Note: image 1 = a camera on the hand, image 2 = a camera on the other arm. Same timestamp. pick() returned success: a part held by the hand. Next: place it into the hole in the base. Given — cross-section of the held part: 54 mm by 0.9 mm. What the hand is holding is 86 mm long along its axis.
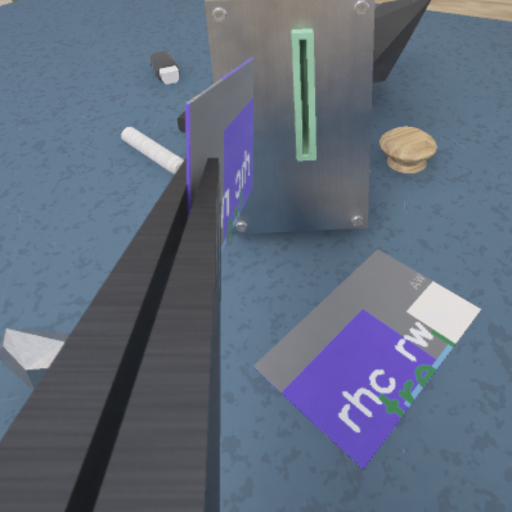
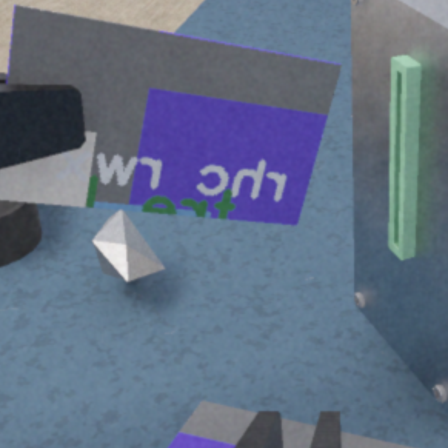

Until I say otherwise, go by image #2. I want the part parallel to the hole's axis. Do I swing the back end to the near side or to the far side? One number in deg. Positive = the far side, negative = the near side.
1
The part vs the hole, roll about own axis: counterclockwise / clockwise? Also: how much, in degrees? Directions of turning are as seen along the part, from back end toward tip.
clockwise, 3°
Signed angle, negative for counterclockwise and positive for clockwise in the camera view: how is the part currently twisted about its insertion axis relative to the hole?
3°
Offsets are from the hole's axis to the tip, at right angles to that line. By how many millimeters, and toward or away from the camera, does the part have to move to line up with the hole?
20.2 mm toward the camera.
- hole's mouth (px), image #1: [304, 100]
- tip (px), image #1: [252, 123]
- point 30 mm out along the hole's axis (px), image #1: [309, 138]
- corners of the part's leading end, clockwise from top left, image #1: [251, 61], [253, 61], [252, 184], [250, 183]
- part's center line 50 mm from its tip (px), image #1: [223, 164]
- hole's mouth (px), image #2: [397, 164]
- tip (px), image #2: [318, 148]
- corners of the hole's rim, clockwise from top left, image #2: [396, 70], [401, 74], [397, 248], [393, 243]
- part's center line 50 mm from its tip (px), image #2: [148, 125]
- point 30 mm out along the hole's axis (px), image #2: [301, 186]
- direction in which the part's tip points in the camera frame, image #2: [0.87, 0.06, 0.48]
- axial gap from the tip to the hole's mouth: 14.8 mm
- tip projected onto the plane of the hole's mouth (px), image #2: [362, 139]
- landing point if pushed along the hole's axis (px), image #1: [253, 106]
